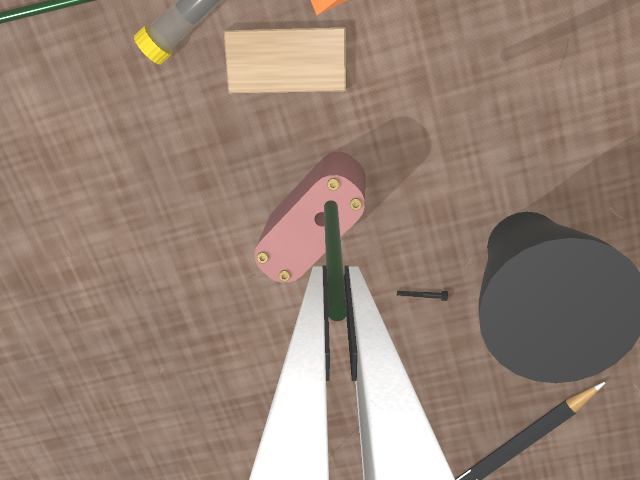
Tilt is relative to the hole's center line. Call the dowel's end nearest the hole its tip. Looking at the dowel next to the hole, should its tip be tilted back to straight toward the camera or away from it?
Its tip should be tilted back away from the camera.
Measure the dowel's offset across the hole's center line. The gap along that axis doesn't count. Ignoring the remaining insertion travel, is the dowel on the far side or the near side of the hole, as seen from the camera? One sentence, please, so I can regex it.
It is on the near side.
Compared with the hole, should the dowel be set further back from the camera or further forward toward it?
Further back
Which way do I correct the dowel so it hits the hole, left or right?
left
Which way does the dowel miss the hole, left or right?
right
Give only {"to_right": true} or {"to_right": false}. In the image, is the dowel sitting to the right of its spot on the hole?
{"to_right": true}
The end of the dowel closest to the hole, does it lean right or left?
It leans left.
